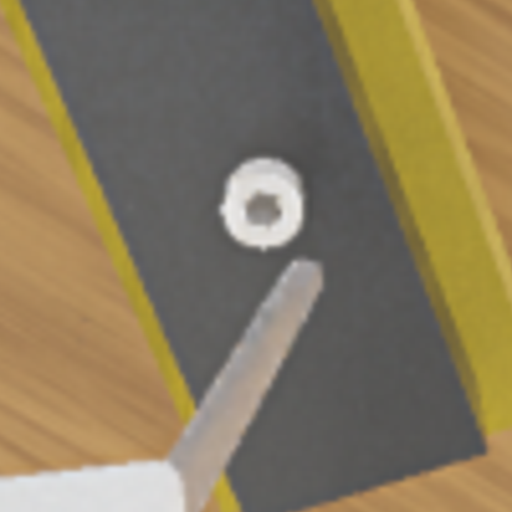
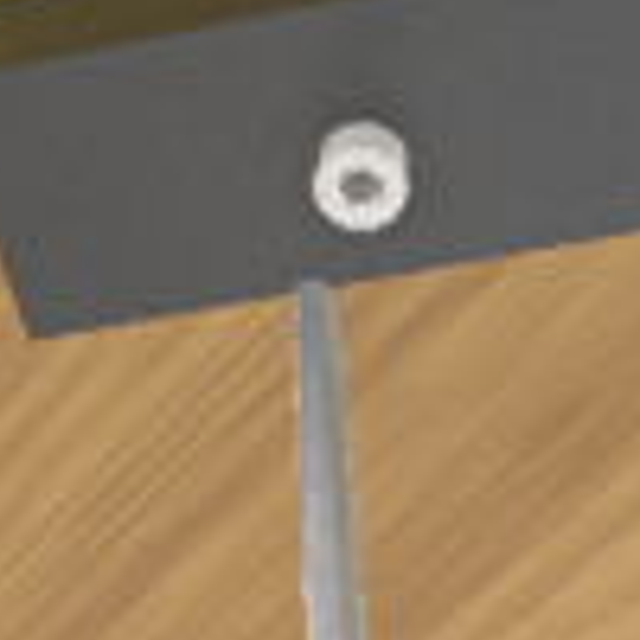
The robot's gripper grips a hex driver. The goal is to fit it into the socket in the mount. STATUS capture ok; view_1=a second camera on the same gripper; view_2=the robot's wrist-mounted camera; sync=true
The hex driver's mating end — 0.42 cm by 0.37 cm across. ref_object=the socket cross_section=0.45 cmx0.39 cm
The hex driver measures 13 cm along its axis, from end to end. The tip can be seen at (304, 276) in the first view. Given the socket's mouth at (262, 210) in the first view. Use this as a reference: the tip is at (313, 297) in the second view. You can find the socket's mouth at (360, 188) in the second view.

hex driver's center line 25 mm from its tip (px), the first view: (264, 345)
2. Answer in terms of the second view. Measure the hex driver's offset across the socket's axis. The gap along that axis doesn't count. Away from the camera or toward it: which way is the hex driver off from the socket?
away
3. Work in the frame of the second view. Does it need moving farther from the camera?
No.
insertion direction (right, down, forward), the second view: [0.09, -0.54, 0.84]
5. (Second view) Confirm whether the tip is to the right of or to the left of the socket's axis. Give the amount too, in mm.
3.0 mm left
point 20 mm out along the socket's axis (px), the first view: (254, 272)
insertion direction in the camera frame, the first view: [0.15, -0.35, 0.92]
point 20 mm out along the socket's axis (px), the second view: (346, 294)
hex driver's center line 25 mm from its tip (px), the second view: (321, 420)
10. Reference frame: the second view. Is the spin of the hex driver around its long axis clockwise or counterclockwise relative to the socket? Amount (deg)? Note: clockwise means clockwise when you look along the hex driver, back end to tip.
Hard to tell from this view: probably between 34.0° clockwise and 0.0°. I'd look again from closer, or from another side.
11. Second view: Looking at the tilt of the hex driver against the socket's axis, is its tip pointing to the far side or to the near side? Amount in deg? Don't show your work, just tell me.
7.5° to the far side
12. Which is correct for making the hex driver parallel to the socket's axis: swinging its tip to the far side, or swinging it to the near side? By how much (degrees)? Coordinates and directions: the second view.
7.5° to the near side
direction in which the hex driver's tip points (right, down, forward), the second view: [-0.02, -0.44, 0.90]
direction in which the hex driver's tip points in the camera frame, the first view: [0.28, -0.26, 0.92]
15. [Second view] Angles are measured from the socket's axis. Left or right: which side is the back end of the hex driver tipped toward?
Right
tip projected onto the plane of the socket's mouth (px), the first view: (307, 235)
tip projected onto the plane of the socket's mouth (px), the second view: (323, 228)
